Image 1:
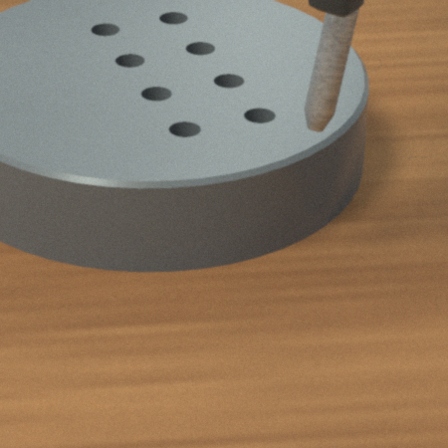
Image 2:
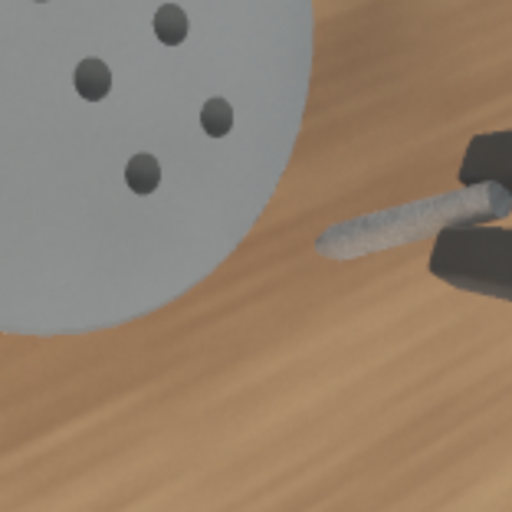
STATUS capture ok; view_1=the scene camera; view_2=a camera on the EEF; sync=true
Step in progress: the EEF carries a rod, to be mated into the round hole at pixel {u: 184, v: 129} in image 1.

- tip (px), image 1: [315, 129]
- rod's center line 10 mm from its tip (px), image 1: [330, 62]
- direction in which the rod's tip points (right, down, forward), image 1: [-0.16, 0.92, 0.35]
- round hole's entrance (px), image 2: [143, 173]
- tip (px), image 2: [321, 246]
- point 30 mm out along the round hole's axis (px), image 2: [313, 180]
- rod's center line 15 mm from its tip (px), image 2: [417, 220]
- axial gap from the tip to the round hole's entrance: 7.1 mm
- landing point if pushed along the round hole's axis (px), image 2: [283, 243]
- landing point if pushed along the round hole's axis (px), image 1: [312, 171]

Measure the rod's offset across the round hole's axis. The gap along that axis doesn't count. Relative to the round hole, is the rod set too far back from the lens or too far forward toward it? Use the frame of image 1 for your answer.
Too far forward toward the lens, 11.6 mm.

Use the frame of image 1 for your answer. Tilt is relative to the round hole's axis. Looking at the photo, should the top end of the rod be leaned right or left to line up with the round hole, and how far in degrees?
Left, 9.9°

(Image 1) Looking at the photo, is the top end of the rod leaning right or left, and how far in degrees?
Right, 9.9°

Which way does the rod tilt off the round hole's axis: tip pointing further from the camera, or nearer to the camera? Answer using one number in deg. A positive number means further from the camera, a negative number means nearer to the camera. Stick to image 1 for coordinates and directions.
-13.1

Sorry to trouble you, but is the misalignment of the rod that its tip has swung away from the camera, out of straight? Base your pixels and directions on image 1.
No

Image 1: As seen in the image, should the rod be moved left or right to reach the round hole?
Left

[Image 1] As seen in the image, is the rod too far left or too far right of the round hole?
Too far right

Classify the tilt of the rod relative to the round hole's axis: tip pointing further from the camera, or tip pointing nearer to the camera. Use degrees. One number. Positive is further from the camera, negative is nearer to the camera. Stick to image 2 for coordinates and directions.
-7.0
